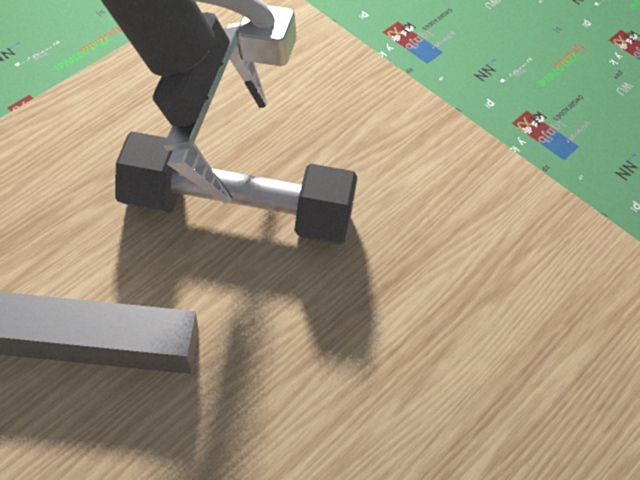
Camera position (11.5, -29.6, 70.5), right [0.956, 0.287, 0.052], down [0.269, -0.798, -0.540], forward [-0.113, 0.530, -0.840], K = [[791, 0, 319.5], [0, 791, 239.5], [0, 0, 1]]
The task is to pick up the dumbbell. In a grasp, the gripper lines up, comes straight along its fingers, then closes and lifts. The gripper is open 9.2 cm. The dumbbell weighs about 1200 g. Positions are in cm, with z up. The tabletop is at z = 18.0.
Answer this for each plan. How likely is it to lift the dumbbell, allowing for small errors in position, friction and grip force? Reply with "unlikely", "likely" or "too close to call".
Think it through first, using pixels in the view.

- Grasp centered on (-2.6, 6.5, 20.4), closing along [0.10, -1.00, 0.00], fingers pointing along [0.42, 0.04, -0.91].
Open fingertips: (233, 216) and (261, 126)
Their height above the table: 2.4 cm
Way in: clear.
The fingers overlap it by 1.8 cm from their tips.
Width at the pads: 2.4 cm
Once gripped, the pads press on it head-on.
Weight: about 1200 g
Center of mass: (238, 188)
The pads can hold that.
Answer: likely
